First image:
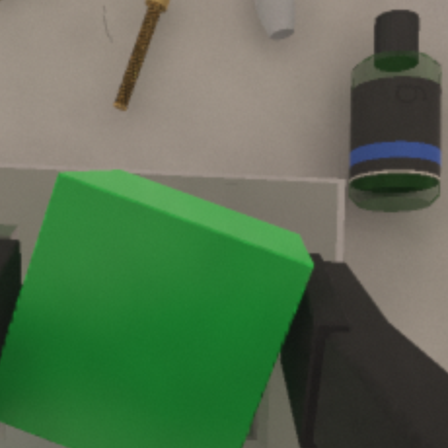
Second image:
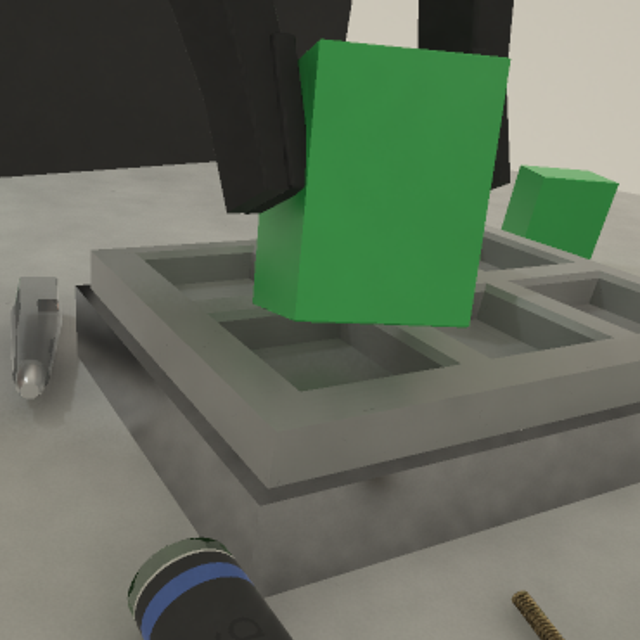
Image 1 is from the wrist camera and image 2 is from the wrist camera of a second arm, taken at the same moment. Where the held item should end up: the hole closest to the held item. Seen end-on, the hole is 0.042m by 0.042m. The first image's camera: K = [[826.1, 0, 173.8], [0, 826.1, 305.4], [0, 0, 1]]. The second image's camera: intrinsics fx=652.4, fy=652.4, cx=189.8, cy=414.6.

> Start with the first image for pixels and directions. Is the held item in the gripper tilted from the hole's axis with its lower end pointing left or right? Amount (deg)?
right, 6.5 degrees
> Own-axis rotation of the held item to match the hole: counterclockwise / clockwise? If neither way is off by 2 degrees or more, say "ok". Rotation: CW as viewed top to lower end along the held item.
counterclockwise
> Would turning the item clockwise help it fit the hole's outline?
No.
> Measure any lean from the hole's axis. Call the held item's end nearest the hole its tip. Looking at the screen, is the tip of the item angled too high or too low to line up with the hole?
Too high
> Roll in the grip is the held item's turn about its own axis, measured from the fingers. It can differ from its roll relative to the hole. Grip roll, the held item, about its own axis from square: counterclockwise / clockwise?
clockwise
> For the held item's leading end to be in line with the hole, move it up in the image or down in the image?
down
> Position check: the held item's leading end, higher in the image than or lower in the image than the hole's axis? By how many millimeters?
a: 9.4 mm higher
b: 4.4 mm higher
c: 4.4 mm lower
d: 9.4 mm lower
a
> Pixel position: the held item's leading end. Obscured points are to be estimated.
(178, 289)
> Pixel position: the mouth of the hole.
(164, 337)
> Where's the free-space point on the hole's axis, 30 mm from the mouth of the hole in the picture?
(163, 330)
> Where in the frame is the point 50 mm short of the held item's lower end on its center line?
(142, 341)
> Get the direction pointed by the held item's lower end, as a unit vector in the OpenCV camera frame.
[0.11, -0.17, 0.98]
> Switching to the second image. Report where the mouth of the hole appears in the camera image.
(327, 337)
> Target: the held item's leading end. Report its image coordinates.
(349, 315)
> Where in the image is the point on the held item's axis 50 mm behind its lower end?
(375, 80)
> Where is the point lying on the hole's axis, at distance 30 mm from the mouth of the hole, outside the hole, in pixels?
(349, 217)
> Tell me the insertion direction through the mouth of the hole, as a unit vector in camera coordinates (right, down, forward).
[-0.06, 0.86, 0.50]
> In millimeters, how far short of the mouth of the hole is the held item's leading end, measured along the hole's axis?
10.0 mm
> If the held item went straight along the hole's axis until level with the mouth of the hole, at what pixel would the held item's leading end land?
(341, 354)
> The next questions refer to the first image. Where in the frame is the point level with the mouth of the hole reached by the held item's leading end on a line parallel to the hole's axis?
(177, 294)
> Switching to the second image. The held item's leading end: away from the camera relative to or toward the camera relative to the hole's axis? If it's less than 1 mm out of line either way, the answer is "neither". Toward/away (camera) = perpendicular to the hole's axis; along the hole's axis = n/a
toward
